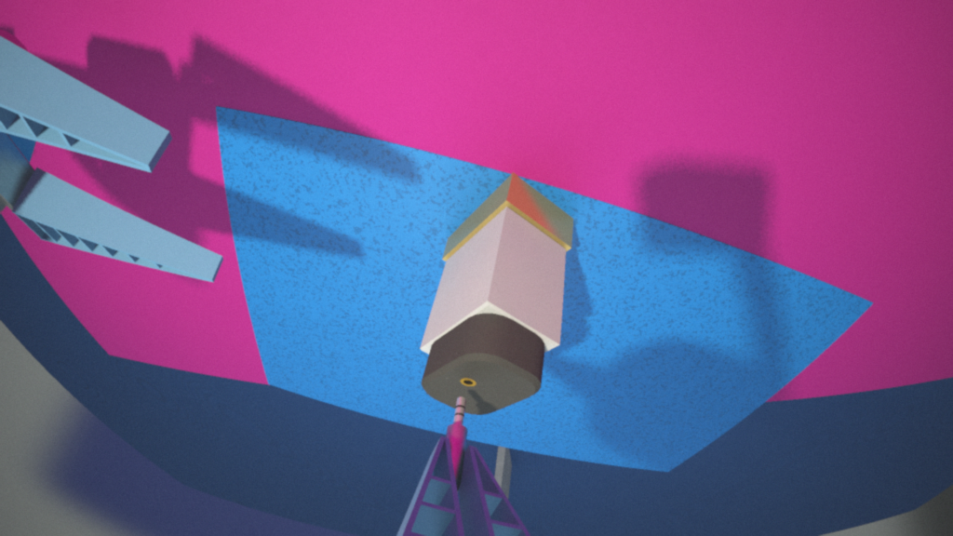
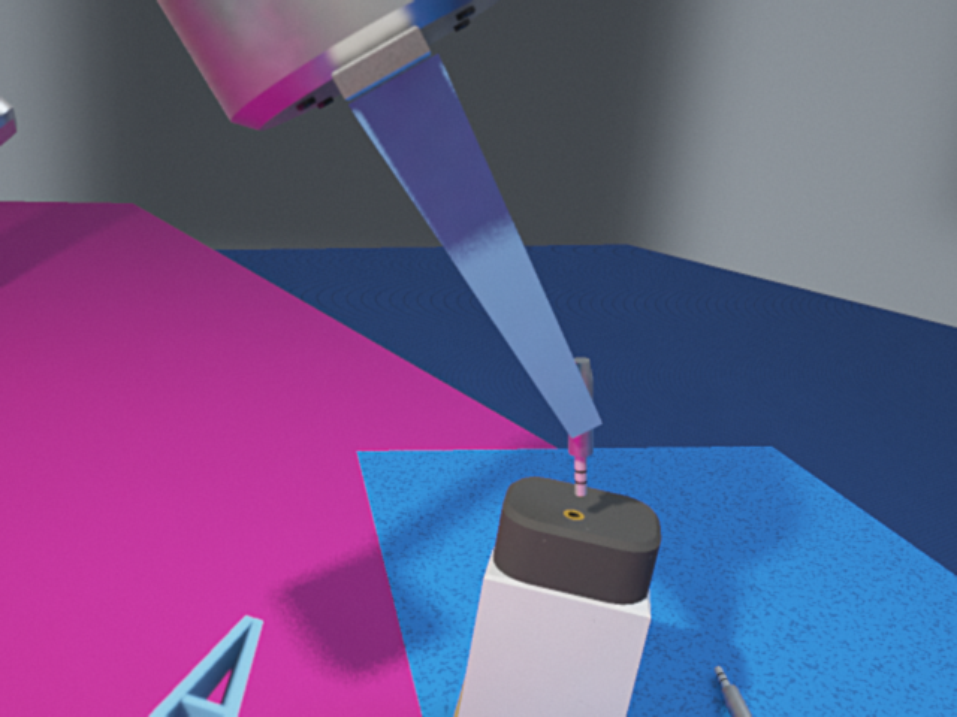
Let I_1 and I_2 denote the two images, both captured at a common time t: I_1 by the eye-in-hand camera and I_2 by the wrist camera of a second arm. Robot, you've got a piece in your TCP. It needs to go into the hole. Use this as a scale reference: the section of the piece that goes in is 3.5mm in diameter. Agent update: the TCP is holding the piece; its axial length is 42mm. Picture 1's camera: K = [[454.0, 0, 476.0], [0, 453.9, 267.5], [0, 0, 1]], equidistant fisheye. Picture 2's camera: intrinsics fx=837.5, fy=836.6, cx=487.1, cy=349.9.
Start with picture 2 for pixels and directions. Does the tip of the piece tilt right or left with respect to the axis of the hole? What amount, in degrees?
11.0 degrees right
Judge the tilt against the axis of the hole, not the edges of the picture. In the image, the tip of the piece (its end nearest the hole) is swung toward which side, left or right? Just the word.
right
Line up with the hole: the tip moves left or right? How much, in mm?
0.8 mm left
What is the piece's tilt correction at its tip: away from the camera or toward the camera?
The tip needs 3.0° toward the camera.
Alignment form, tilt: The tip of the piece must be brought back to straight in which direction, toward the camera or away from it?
The tip must be brought back 3.0° toward the camera.
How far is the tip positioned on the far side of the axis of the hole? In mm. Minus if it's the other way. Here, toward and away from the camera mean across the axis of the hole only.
-0.7
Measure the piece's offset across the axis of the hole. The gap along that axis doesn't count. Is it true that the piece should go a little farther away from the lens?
Yes
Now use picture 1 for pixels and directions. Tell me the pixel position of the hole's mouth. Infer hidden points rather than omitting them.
[468, 382]
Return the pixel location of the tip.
[461, 398]
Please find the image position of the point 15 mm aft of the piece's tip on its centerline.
[457, 431]
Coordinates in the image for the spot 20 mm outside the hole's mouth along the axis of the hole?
[458, 429]
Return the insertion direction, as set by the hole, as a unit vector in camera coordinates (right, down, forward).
[0.17, -0.72, 0.67]
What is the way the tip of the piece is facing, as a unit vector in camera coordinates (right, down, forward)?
[0.09, -0.59, 0.80]
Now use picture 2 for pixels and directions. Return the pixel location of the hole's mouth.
[573, 514]
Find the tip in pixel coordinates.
[581, 495]
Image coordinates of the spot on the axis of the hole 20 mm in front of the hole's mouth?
[587, 454]
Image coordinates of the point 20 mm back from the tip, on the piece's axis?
[580, 432]
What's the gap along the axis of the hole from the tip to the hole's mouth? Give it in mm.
7.2 mm
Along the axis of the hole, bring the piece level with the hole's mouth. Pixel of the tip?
[576, 516]
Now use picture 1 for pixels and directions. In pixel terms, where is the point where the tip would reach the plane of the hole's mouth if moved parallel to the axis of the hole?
[465, 382]
